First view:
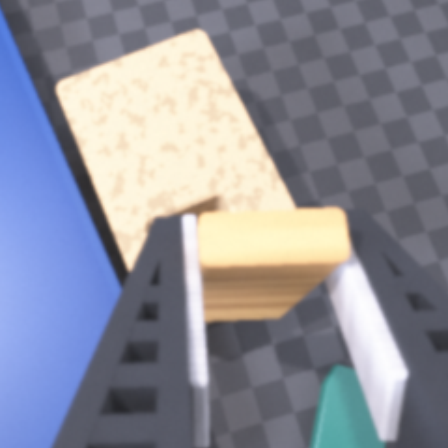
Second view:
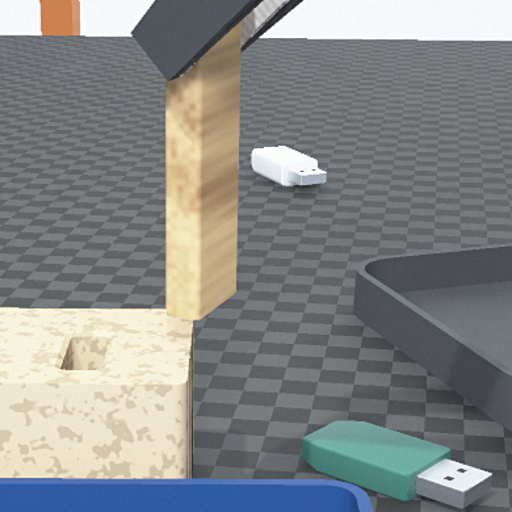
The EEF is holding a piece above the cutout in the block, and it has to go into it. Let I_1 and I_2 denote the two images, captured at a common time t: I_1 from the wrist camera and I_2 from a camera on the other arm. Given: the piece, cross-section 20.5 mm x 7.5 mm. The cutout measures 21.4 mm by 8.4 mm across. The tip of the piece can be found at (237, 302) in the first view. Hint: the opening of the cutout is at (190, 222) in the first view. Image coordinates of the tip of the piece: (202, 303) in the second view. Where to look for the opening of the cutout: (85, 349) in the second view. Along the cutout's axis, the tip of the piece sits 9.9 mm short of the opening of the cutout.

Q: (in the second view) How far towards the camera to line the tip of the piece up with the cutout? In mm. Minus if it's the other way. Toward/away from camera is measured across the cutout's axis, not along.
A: -1
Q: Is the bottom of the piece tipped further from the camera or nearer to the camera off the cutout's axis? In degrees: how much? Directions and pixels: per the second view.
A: 0 deg
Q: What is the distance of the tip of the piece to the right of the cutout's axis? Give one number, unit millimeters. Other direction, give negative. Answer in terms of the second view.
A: 24
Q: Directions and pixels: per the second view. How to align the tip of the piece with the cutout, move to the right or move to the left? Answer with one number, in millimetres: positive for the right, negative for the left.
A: -24
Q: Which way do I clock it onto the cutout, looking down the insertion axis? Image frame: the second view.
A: Counterclockwise
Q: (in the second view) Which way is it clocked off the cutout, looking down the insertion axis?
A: Clockwise
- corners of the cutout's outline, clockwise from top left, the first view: (146, 223), (221, 191), (235, 220), (158, 253)
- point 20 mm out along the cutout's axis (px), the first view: (191, 200)
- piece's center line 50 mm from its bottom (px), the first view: (260, 260)
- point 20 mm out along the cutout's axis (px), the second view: (81, 255)
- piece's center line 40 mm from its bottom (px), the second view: (203, 100)
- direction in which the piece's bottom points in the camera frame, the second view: [0.02, 0.89, 0.45]
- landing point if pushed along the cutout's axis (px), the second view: (201, 348)
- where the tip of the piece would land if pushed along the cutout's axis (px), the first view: (234, 308)
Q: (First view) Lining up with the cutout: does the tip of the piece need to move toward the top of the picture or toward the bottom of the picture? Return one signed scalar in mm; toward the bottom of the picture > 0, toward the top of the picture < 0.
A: -22
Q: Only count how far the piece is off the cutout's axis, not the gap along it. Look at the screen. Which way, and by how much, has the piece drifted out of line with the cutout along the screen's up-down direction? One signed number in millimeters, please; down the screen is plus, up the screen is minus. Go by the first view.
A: +22 mm
